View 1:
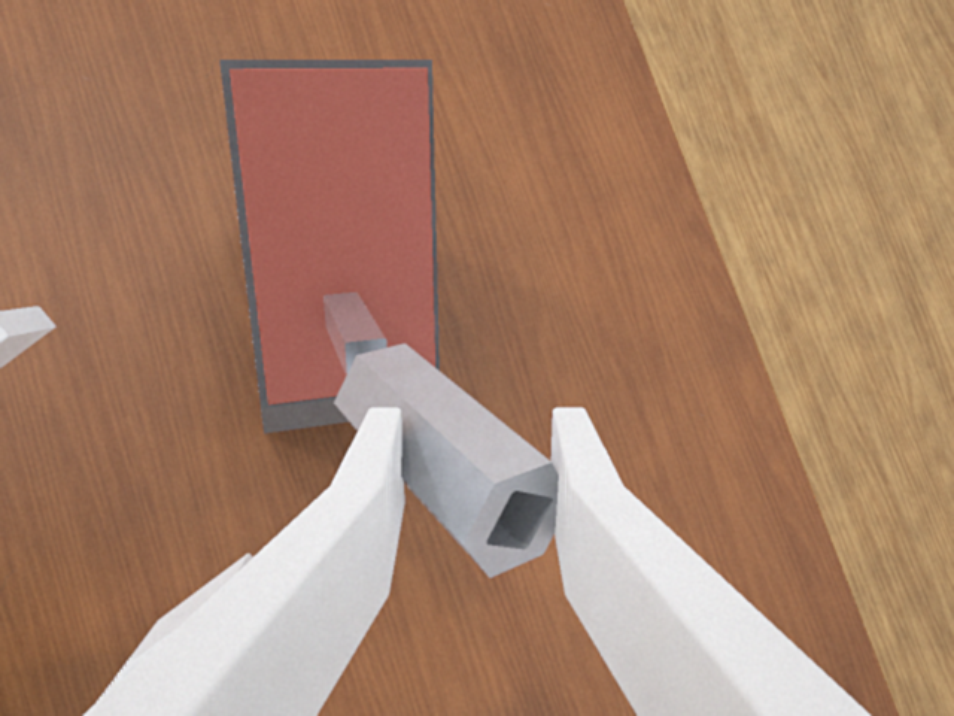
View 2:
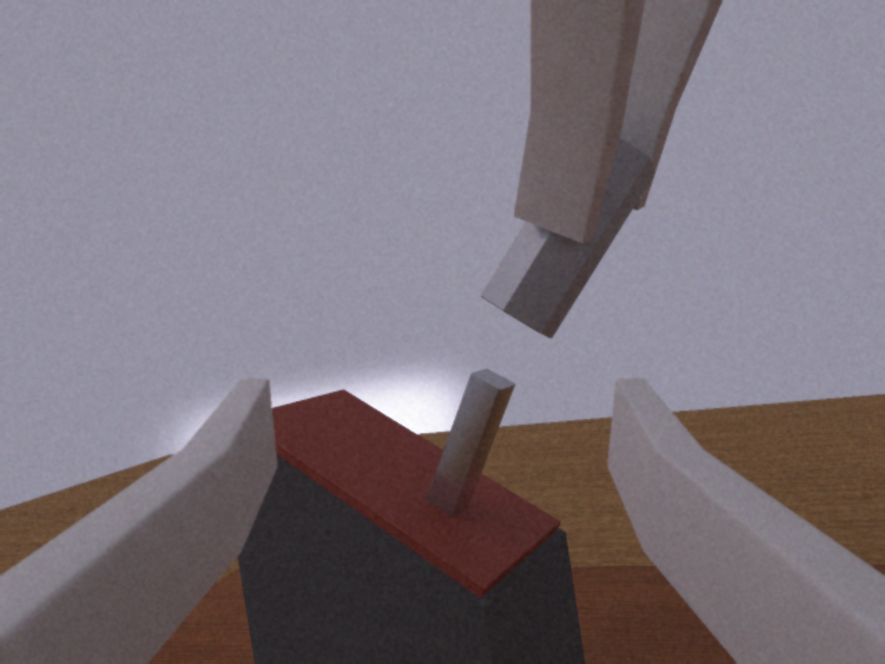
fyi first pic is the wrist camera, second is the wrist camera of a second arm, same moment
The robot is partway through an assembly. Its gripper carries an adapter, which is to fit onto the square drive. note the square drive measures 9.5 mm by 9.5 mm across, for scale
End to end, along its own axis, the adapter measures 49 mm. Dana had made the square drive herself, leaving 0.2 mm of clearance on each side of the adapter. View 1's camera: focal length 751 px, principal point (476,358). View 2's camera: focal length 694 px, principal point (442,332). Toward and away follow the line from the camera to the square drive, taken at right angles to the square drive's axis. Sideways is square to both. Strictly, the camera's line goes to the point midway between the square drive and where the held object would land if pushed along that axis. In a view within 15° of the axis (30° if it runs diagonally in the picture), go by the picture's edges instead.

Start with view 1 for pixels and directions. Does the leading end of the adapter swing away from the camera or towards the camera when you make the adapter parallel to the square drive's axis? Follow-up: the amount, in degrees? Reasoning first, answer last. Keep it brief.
Leading end at (381,389)
30 mm back along its center line: (457,461)
If it were straight, that would be at (415,455)
The difference has a component of 28.3 px away from the camera
At about 4.9 px/mm, that's 28.3 / 4.9 = 5.8 mm
Its back end leans asin(5.8 / 30) = 11° that way, so its leading end points towards the camera
So: away, 11 deg

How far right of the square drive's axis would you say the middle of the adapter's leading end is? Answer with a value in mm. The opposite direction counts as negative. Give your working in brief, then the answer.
Leading end at (381,389), square drive at (367,359)
Gap along the axis ≈ 17.5 mm
Pushed straight on, it lands at (367,359)
Its miss has a component of 0.0 px right
Scale that way ≈ 4.43 px/mm
Offset = 0.0 / 4.43 = 0.0 mm
So: 0.0

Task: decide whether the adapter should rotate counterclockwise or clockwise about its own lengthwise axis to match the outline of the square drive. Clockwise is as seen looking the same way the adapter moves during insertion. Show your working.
Across its leading end, its midline runs from (361,431) to (402,345)
Matched to the square drive, that would run from (382,430) to (381,345)
So it's rolled about 29° clockwise
So: counterclockwise

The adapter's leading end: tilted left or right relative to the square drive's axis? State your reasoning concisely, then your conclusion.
Leading end at (381,389)
30 mm back along its center line: (457,461)
If it were straight, that would be at (415,455)
The difference has a component of 35.8 px right
At about 5.77 px/mm, that's 35.8 / 5.77 = 6.2 mm
Its back end leans asin(6.2 / 30) = 12° that way, so its leading end points left
So: left
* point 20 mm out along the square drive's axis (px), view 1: (384,393)
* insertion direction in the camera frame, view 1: [-0.30, -0.34, 0.89]
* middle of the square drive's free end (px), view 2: (493,378)
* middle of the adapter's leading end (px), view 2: (516,317)
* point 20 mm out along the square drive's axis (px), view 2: (519,309)
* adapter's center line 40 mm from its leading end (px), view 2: (600,181)
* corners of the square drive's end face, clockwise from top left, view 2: (469,373), (486,368), (516,383), (500,389)
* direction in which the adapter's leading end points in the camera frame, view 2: [-0.52, 0.85, 0.10]
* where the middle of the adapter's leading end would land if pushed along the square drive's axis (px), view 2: (493,378)
